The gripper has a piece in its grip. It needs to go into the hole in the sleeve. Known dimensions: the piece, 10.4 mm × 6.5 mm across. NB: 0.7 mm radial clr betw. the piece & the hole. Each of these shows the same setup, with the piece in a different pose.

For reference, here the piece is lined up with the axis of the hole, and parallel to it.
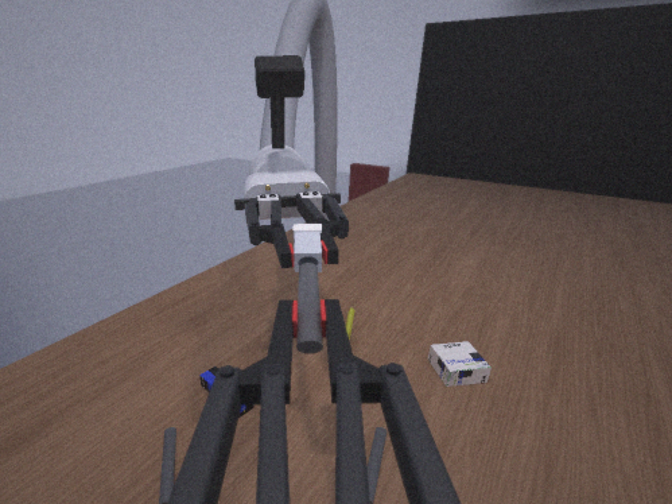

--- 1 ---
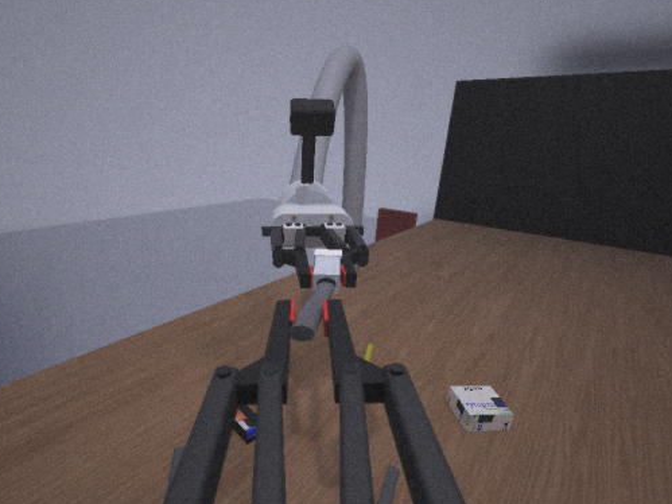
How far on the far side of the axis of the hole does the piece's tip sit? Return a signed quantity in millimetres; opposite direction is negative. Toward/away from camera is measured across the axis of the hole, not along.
-2

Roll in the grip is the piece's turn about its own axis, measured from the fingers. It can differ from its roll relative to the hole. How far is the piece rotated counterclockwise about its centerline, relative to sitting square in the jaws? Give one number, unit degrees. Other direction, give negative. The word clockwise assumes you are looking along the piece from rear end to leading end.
-1

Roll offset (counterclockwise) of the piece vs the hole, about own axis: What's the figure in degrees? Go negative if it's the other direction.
+2
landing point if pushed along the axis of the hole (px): (326, 280)

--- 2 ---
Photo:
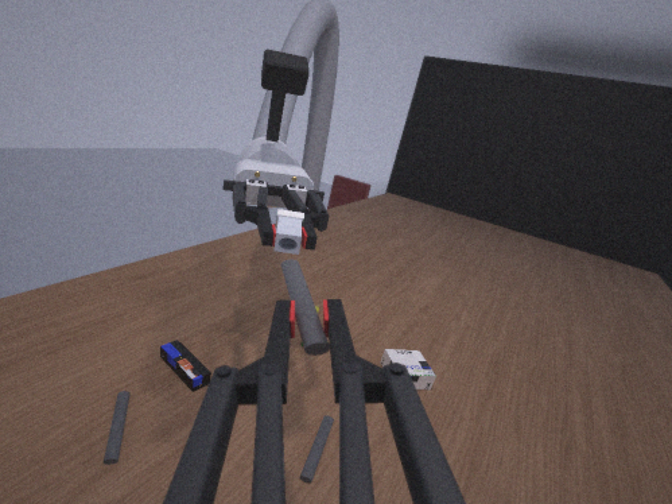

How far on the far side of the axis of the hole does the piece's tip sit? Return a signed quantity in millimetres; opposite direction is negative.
+1

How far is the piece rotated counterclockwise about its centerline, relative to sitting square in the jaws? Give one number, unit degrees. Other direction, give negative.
-6

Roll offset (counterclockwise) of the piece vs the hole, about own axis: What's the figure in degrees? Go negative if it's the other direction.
+5
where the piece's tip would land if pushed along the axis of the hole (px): (291, 245)

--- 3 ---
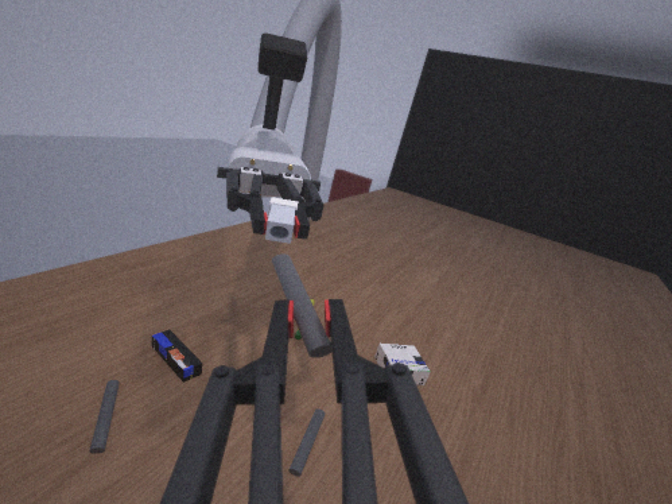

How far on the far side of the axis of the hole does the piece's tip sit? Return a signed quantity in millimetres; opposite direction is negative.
+5

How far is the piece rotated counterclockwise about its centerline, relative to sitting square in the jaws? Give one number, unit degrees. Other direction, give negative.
-1

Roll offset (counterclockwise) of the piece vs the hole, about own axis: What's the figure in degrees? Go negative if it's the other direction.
+11
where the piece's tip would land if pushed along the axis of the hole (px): (283, 240)

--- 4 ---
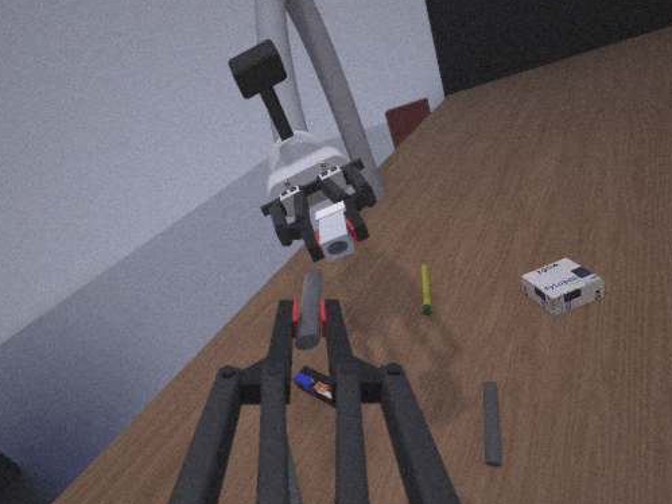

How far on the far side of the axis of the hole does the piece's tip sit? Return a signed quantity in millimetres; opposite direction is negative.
+15

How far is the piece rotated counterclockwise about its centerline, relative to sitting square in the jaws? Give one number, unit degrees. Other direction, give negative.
+22

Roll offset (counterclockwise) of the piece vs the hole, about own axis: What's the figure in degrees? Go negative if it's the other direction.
-1
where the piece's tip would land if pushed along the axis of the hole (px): (313, 273)

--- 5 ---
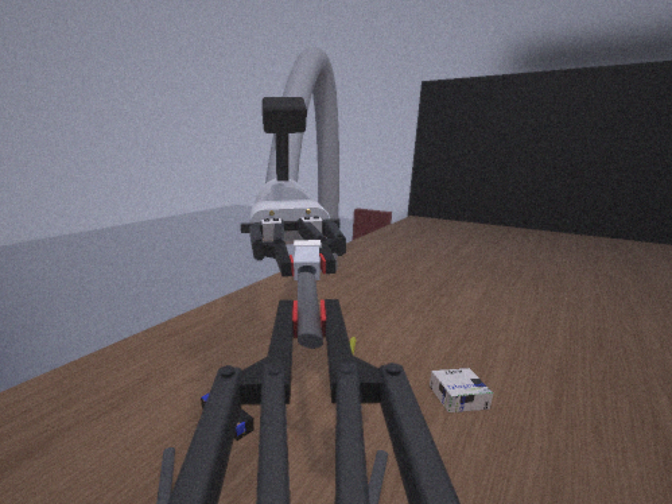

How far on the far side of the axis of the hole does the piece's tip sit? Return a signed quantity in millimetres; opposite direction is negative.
-3

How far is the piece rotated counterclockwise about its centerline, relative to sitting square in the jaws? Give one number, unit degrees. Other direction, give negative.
-16

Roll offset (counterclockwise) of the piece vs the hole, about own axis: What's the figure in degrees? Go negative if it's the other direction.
-16
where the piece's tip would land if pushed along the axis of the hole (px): (306, 266)

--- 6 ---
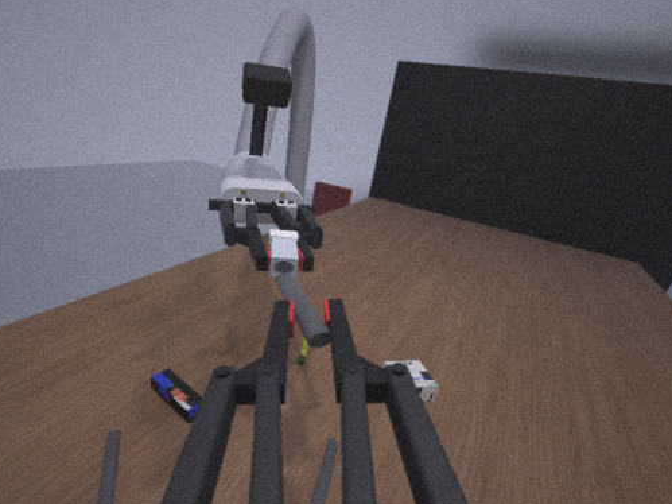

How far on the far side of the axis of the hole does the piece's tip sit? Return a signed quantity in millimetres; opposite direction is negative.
+2

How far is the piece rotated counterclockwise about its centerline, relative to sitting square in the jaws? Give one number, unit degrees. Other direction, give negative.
+11

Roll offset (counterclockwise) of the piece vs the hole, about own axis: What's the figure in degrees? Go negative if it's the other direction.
+18
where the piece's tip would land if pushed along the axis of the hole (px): (283, 270)

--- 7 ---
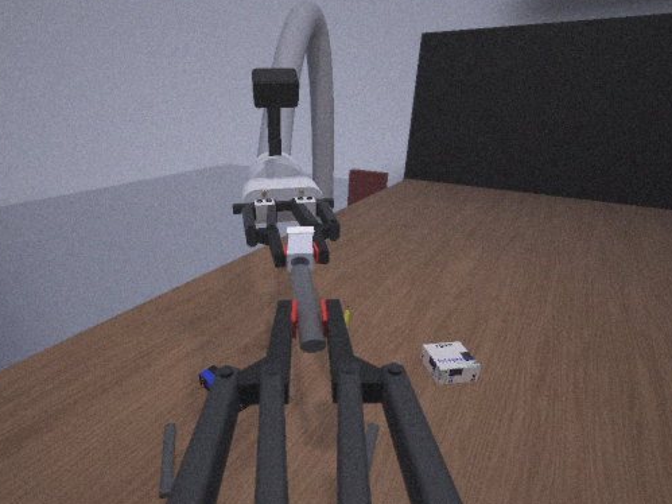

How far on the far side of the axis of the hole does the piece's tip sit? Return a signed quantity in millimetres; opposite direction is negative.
-5

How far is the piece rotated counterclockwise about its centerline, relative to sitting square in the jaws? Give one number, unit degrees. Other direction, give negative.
+3

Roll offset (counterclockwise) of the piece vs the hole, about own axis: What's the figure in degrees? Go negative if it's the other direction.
+3
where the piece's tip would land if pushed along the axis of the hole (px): (300, 255)
